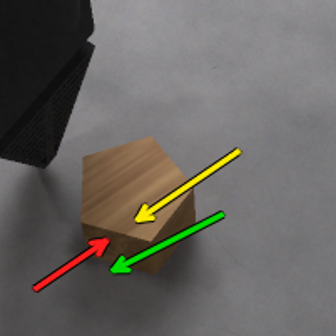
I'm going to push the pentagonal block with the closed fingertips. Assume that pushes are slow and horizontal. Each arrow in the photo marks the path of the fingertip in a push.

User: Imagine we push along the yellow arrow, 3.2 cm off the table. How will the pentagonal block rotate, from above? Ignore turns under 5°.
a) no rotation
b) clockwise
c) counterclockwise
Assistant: b
